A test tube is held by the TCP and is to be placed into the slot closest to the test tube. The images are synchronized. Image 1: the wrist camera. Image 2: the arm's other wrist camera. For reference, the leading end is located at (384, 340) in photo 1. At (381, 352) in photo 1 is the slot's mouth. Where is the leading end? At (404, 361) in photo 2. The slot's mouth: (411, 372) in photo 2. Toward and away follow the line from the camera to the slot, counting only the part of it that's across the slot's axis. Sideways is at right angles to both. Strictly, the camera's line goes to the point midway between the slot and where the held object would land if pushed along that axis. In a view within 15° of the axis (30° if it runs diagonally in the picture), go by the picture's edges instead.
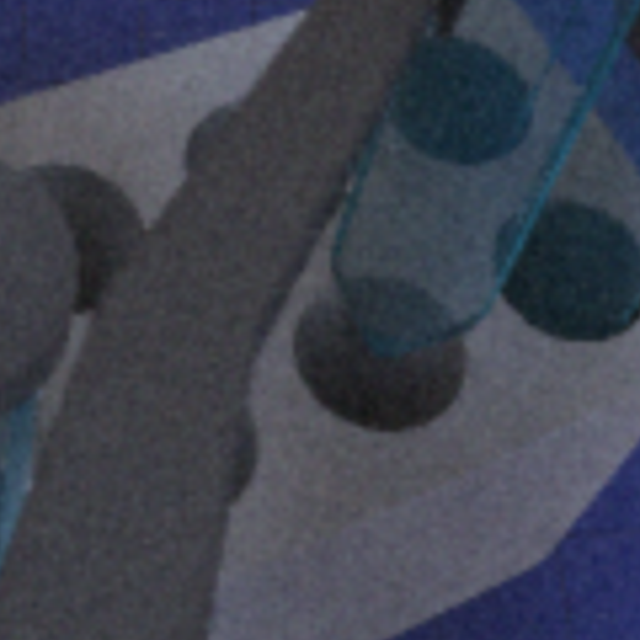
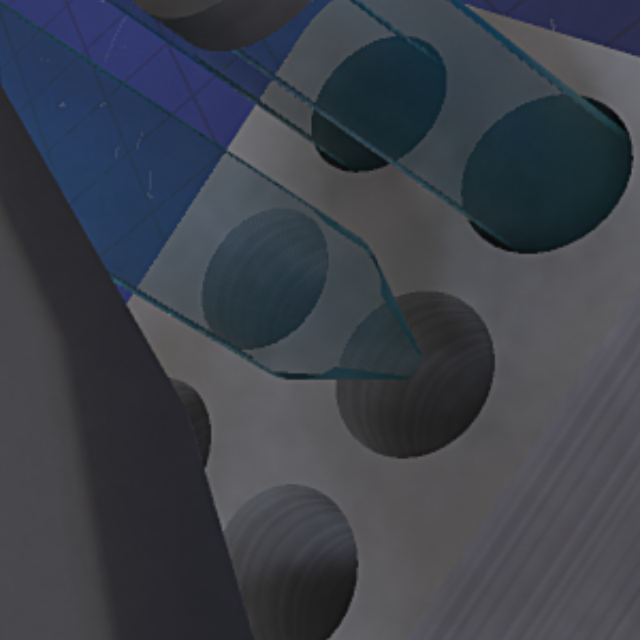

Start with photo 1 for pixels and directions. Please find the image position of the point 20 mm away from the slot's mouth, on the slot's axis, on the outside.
(417, 274)

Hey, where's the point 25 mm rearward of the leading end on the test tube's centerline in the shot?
(427, 237)

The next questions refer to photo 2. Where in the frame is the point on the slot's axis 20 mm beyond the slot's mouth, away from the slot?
(309, 307)

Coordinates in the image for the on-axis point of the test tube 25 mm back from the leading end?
(271, 278)

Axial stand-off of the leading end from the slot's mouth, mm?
1.1 mm

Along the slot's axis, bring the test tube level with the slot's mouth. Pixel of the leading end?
(409, 364)

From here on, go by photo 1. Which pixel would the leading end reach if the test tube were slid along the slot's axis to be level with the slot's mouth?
(382, 344)

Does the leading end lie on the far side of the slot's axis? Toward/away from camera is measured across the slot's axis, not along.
yes

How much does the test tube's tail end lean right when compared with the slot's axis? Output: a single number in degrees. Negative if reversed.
-1
